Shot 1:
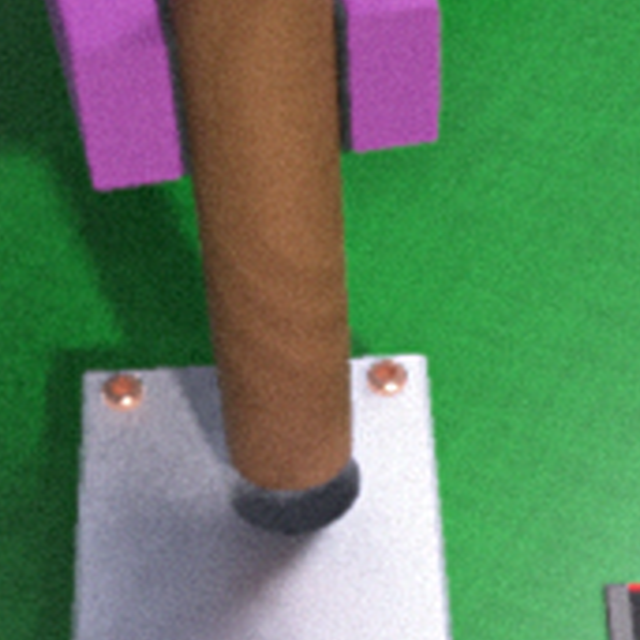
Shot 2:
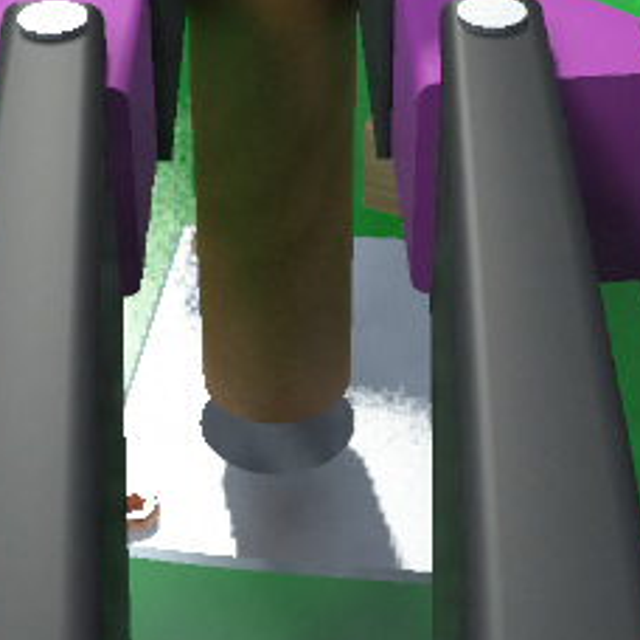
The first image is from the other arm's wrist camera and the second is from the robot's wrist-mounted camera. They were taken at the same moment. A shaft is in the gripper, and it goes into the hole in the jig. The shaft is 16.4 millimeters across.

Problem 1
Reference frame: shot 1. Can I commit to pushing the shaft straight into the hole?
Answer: Yes. It's lined up and straight, so push it straight in.

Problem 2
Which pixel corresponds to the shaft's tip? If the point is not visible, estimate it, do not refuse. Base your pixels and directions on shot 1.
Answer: (290, 448)

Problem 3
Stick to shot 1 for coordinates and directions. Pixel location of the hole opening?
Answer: (293, 481)

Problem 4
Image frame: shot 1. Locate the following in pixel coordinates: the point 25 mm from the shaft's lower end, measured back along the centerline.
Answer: (277, 304)

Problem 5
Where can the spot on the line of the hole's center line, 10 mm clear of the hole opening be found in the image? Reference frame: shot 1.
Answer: (288, 429)

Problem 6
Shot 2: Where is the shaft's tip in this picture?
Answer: (276, 382)

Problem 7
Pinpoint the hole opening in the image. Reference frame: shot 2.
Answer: (277, 421)

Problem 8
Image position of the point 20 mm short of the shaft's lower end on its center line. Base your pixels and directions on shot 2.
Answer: (275, 241)

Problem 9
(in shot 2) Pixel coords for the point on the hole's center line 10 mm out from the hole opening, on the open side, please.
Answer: (276, 356)

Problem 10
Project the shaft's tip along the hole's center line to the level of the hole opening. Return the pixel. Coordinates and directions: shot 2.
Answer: (277, 421)

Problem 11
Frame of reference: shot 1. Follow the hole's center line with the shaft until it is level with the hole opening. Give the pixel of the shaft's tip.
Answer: (293, 480)
